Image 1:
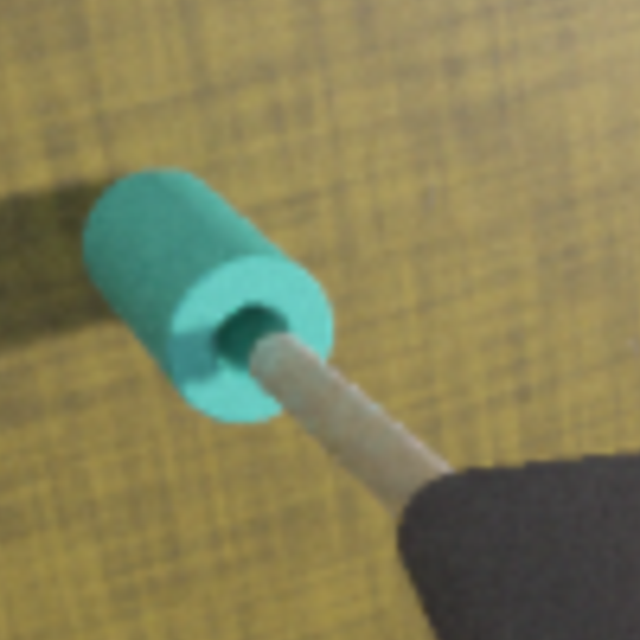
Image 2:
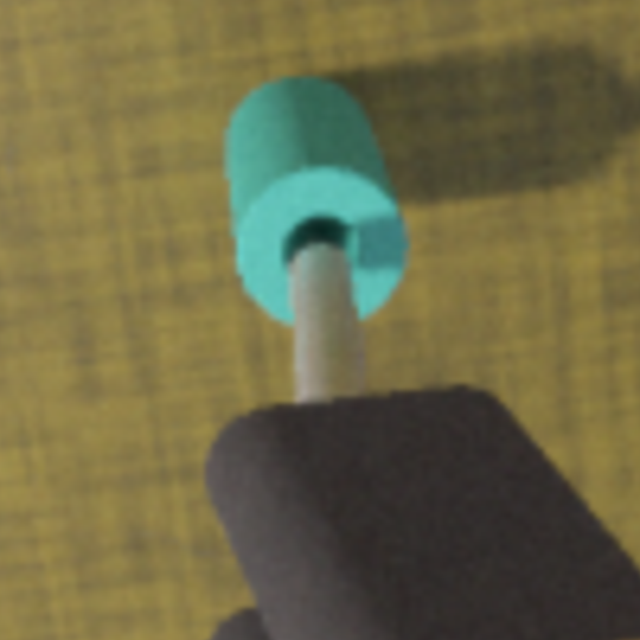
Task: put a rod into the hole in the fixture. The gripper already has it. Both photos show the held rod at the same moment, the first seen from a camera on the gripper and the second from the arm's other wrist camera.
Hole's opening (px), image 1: (251, 342)
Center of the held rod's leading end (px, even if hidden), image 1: (274, 358)
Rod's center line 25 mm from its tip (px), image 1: (385, 459)
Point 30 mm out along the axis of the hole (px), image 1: (365, 463)
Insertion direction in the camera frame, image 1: [-0.29, -0.23, 0.93]
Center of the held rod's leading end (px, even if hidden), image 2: (321, 269)
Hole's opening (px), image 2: (323, 250)
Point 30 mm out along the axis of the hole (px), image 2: (352, 377)
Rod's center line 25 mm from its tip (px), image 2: (331, 378)
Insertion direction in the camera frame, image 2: [0.08, -0.26, 0.96]
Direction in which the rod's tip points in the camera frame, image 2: [0.13, -0.26, 0.96]
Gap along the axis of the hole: 0.0051 m
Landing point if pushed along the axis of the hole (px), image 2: (316, 251)
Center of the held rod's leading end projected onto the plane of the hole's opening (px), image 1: (257, 340)
